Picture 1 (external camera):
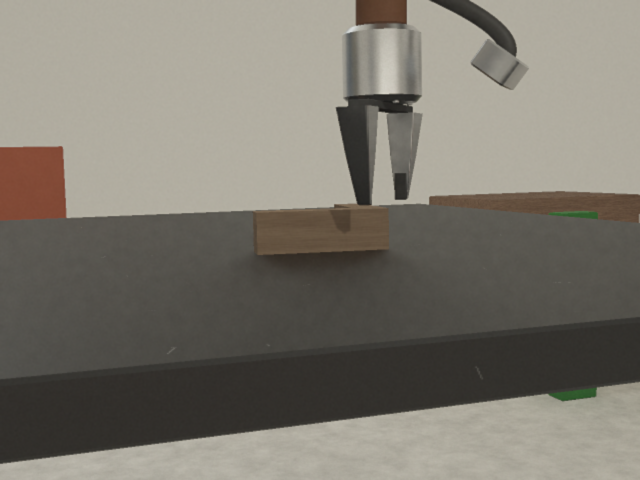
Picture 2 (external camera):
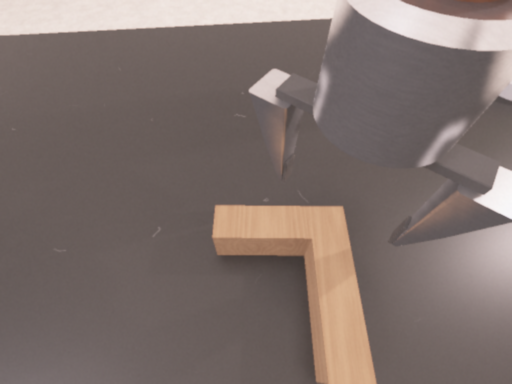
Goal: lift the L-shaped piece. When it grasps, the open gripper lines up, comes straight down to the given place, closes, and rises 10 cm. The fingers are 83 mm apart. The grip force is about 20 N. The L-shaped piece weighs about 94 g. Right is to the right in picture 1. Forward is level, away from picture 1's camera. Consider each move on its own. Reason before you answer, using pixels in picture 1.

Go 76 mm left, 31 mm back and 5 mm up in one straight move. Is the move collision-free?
Path of the gripper's tip: (384, 202) to (291, 200)
Height above the table: 39 mm to 43 mm
Nothing is in the way.
Answer: Yes

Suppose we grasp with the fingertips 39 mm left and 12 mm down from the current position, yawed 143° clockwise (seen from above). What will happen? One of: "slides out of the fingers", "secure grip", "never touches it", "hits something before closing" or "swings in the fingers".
Open fingertips: (326, 215) and (349, 221)
Their height above the table: 26 mm
Way in: clear.
The fingers overlap it by 8 mm from their tips.
Width at the pads: 25 mm
Once gripped, the pads press on it head-on.
Weight: about 94 g
Center of mass: (335, 227), 19 mm horizontally from the middle of where it's gripped
The pads can hold that.
Answer: secure grip

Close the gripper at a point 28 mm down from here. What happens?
Open fingertips: (366, 240) and (400, 231)
Their height above the table: 11 mm
Way in: clear.
The fingers overlap it by 23 mm from their tips.
They meet a corner or a slope.
That's too steep for friction to hold.
Answer: It slips out as the fingers close.

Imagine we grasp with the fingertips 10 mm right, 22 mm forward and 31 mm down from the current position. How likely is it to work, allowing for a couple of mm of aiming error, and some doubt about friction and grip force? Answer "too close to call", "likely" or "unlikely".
Open fingertips: (378, 241) and (409, 232)
Their height above the table: 8 mm
Way in: clear.
The fingers overlap it by 26 mm from their tips.
They meet a corner or a slope.
That's too steep for friction to hold.
Answer: unlikely

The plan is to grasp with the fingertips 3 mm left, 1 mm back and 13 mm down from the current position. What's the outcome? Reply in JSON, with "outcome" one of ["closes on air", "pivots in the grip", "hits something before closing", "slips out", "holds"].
Open fingertips: (362, 221) and (396, 214)
Their height above the table: 26 mm
Way in: clear.
The fingers overlap it by 8 mm from their tips.
They meet a corner or a slope.
That's too steep for friction to hold.
Answer: {"outcome": "slips out"}

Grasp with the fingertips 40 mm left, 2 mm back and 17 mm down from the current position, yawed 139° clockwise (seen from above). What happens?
Open fingertips: (322, 220) and (352, 227)
Their height above the table: 22 mm
Way in: clear.
The fingers overlap it by 12 mm from their tips.
Width at the pads: 26 mm
Once gripped, the pads press on it about 5° from head-on.
Weight: about 94 g
Center of mass: (335, 227), 19 mm horizontally from the middle of where it's gripped
The pads can hold that.
Answer: It's held firmly, and lifts cleanly.

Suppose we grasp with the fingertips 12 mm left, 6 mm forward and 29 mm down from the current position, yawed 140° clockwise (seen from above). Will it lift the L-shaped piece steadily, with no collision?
Open fingertips: (353, 233) and (386, 241)
Their height above the table: 9 mm
Way in: a finger hits the L-shaped piece at (357, 205).
Answer: No.

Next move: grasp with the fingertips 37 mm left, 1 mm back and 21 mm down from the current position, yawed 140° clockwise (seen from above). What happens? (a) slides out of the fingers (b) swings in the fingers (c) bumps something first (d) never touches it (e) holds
Open fingertips: (326, 225) and (355, 232)
Their height above the table: 18 mm
Way in: clear.
The fingers overlap it by 16 mm from their tips.
Width at the pads: 26 mm
Once gripped, the pads press on it about 5° from head-on.
Weight: about 94 g
Center of mass: (335, 227), 19 mm horizontally from the middle of where it's gripped
The pads can hold that.
Answer: e
